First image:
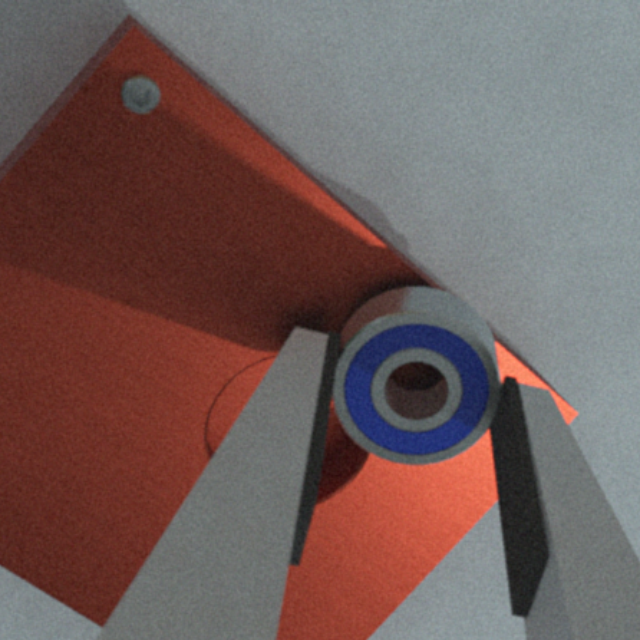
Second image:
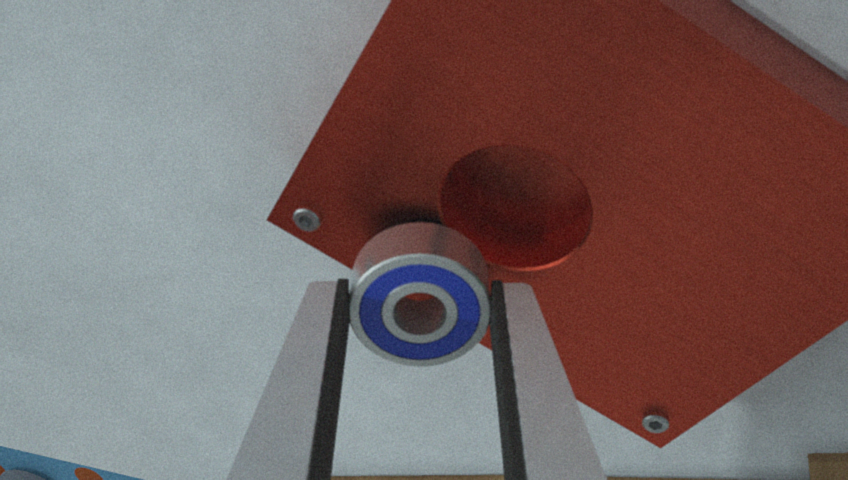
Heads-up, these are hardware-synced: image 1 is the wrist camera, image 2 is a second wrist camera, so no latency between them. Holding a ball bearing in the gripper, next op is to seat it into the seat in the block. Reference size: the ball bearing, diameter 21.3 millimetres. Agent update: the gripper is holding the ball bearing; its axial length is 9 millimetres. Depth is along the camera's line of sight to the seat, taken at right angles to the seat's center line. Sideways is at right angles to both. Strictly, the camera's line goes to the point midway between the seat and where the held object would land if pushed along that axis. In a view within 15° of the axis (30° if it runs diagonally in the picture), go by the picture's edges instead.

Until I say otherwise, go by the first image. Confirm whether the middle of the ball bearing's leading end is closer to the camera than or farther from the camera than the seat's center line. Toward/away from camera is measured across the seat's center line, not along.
closer
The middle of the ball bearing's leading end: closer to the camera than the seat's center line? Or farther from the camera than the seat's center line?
closer
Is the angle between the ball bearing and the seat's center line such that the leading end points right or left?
right
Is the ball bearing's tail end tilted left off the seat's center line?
yes
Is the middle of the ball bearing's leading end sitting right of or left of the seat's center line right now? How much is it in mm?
right, 18.9 mm
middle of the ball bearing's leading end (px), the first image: (416, 363)
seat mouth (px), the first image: (291, 434)
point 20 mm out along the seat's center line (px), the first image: (317, 502)
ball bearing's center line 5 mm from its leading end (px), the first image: (416, 379)
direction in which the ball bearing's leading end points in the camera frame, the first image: [0.00, -0.39, 0.92]
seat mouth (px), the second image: (513, 211)
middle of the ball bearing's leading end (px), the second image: (420, 279)
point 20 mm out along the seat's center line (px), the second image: (489, 303)
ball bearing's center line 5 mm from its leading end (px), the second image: (419, 299)
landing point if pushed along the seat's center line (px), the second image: (424, 266)
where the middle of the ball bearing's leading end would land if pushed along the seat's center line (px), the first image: (410, 354)
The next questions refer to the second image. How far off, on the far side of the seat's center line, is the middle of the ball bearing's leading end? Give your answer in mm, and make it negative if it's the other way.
+16.0
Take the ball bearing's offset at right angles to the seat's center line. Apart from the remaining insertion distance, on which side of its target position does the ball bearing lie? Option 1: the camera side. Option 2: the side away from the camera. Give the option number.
2
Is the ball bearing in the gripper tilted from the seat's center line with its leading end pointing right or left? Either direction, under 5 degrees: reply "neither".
left
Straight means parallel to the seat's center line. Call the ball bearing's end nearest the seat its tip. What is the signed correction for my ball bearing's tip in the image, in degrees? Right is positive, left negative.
11.8°
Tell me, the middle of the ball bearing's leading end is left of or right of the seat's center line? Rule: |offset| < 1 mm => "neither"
left
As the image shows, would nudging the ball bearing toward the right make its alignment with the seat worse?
No
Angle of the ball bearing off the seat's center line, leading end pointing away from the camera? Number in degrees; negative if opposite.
+8.7
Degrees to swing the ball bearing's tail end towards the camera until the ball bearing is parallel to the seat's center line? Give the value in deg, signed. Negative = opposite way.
-8.7
